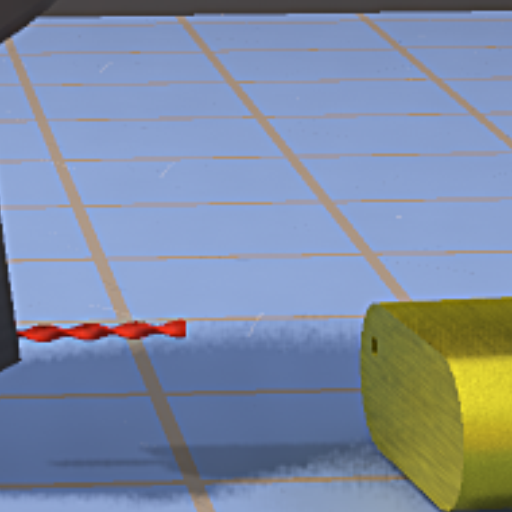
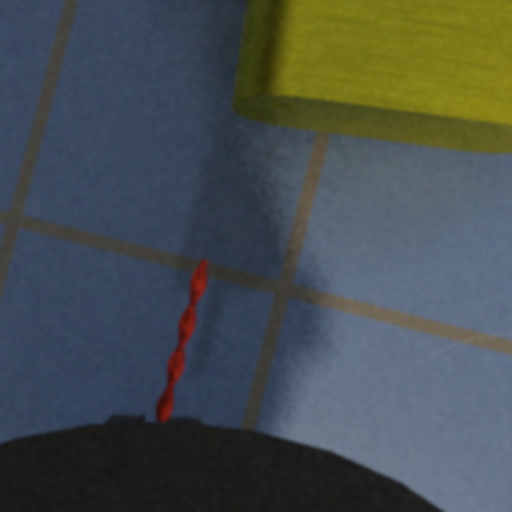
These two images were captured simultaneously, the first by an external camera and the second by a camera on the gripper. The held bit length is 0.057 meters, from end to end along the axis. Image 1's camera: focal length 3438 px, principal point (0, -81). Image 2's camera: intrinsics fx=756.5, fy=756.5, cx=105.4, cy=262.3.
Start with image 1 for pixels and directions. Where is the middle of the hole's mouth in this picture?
(374, 345)
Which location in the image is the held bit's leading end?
(185, 328)
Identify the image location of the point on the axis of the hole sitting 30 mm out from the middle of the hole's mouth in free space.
(197, 354)
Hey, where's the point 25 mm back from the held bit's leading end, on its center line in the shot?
(36, 333)
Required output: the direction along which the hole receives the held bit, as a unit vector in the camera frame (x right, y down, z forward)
[0.99, -0.02, 0.16]
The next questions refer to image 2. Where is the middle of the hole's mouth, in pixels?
(283, 105)
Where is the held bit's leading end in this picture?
(204, 259)
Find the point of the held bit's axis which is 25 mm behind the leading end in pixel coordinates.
(167, 395)
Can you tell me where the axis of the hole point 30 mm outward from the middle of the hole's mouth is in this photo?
(259, 269)
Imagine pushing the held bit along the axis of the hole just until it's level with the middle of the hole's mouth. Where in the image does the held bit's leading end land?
(228, 95)
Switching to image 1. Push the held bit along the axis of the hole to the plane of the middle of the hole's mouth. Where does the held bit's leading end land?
(358, 320)
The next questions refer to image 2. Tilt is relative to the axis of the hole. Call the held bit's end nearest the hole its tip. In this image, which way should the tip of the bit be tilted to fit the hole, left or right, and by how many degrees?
Left, 7 degrees
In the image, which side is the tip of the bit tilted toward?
Right
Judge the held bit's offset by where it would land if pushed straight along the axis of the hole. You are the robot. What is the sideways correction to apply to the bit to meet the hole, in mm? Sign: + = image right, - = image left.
+10 mm
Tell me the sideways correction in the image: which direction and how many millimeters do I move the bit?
Right, 10 mm
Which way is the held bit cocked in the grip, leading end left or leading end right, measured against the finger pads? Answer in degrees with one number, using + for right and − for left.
14
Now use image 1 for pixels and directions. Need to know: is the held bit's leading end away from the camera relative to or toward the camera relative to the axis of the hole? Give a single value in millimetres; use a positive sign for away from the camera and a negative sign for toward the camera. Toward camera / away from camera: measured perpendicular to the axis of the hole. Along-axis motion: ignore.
9
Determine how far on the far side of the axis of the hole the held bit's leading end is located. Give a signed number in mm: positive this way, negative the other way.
9
